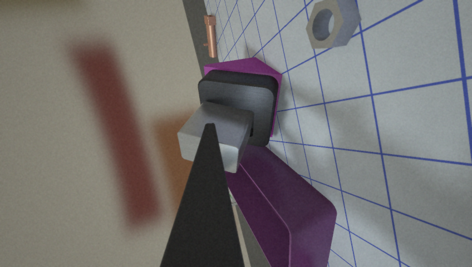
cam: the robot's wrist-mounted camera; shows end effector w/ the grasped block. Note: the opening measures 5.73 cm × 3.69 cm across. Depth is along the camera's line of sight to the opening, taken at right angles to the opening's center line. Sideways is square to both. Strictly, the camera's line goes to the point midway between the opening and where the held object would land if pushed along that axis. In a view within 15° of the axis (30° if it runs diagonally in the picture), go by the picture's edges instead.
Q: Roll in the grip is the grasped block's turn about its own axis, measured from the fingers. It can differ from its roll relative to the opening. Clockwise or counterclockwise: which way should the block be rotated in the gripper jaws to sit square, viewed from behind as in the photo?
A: Counterclockwise
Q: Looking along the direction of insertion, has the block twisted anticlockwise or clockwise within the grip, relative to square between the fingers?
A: clockwise
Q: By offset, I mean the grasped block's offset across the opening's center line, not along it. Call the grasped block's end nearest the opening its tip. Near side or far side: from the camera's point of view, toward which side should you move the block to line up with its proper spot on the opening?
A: Far side
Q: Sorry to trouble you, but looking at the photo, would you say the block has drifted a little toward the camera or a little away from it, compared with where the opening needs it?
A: toward
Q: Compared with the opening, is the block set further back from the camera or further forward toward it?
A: Further forward
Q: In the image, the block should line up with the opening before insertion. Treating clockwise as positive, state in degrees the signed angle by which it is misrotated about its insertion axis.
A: +4°
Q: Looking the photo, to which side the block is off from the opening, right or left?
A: Left
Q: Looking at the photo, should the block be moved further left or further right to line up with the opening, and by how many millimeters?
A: Further right, 3 mm
